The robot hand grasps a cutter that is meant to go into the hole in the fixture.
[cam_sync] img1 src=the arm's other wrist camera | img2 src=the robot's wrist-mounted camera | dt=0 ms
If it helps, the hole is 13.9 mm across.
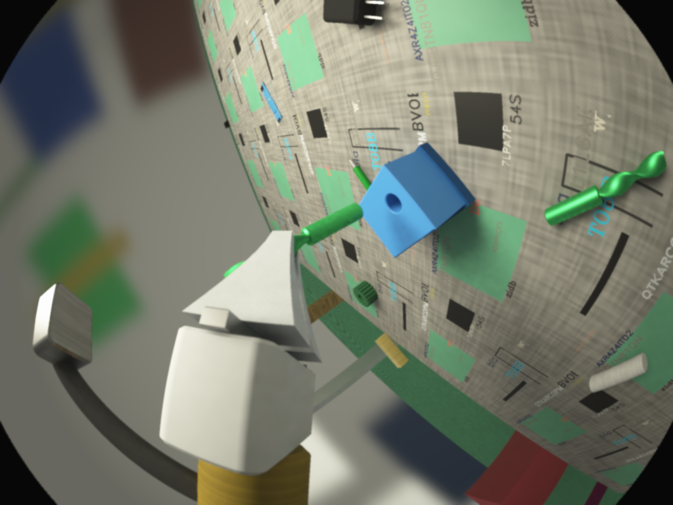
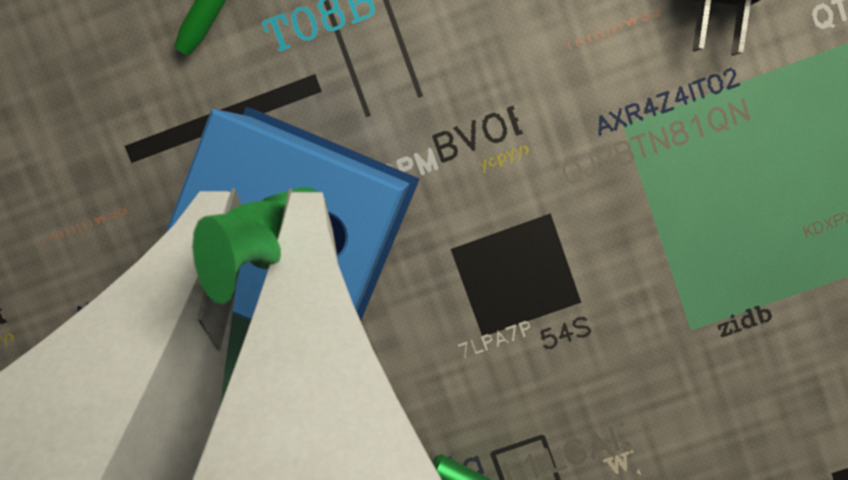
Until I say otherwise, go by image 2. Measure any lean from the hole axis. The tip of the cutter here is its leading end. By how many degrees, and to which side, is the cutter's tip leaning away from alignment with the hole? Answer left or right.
3 degrees, left
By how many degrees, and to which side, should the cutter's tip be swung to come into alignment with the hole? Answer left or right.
3 degrees, right
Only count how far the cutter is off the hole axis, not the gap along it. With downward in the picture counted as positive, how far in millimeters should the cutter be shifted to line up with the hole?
+9.7 mm
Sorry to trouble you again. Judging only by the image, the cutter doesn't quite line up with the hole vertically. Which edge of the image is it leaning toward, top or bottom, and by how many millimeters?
Top, 9.7 mm
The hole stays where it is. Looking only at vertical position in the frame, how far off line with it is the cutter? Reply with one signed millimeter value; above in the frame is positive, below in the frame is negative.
+9.7 mm
